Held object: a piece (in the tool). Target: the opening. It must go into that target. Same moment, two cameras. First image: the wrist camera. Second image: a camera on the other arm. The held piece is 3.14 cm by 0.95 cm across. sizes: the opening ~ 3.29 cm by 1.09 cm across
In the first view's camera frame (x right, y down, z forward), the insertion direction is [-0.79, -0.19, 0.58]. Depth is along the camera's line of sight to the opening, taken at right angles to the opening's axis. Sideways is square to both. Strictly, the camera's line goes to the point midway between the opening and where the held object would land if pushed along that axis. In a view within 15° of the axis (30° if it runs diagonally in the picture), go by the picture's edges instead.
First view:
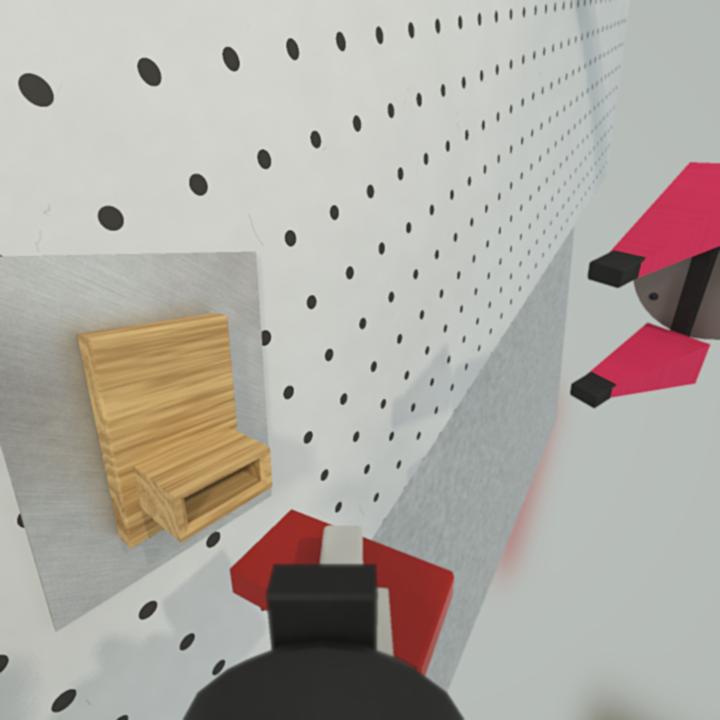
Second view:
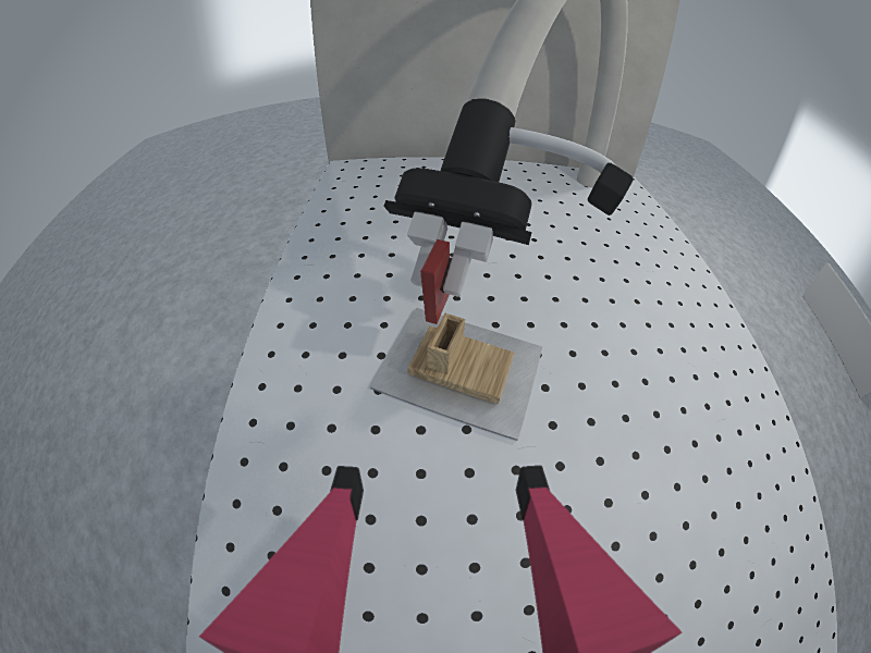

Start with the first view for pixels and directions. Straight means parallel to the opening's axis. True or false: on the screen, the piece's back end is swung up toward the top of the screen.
True

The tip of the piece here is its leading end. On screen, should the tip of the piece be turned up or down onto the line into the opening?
up
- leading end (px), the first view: [262, 546]
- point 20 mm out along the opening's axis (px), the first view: [263, 512]
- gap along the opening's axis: 22.9 mm
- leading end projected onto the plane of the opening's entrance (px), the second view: [437, 326]

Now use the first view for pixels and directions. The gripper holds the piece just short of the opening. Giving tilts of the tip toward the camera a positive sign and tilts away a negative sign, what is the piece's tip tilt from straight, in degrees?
+5.0°

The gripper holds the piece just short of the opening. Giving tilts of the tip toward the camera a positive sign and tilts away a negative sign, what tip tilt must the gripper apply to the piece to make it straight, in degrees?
-5.0°

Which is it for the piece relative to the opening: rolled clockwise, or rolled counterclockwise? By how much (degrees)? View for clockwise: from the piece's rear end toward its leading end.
1.3° counterclockwise
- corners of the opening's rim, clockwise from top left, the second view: [447, 317], [459, 320], [446, 348], [434, 344]
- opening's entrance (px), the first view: [229, 491]
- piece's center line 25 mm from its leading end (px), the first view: [322, 573]
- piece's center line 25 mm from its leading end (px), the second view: [437, 289]
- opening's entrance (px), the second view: [447, 332]
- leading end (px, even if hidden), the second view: [438, 308]
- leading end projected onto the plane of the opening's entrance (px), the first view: [223, 518]

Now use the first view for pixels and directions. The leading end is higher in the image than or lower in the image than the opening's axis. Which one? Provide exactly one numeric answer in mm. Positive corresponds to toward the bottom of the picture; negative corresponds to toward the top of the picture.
8.8

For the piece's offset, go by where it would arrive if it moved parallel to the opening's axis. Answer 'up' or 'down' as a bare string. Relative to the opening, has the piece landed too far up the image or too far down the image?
down
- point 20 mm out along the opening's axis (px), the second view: [448, 317]

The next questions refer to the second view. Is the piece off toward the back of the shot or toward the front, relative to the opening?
Toward the back

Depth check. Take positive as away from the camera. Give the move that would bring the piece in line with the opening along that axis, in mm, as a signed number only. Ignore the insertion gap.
-6.6
